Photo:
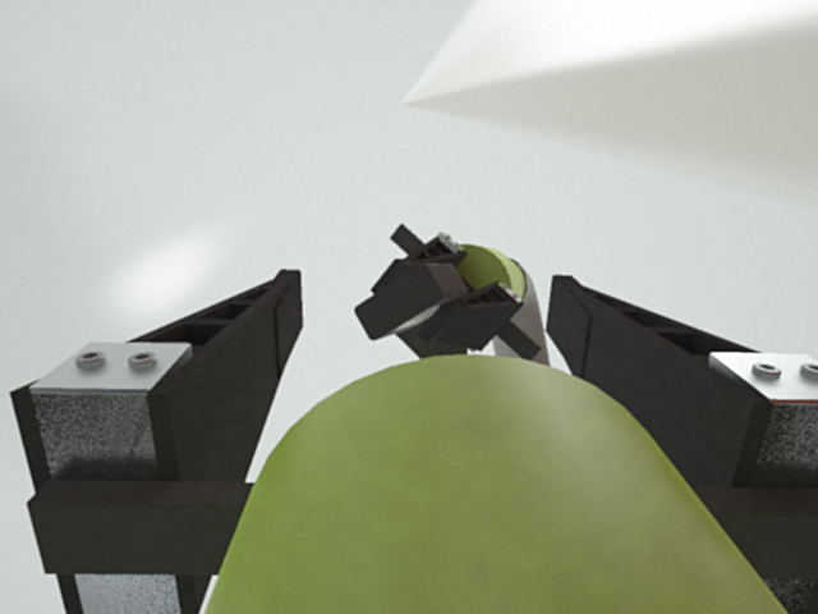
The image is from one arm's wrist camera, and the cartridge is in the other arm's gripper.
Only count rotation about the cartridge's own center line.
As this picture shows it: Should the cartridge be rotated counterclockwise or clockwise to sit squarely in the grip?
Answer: Counterclockwise
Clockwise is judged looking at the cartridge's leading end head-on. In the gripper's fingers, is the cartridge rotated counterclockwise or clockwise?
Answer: Clockwise
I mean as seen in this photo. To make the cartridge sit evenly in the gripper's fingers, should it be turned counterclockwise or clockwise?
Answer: Counterclockwise
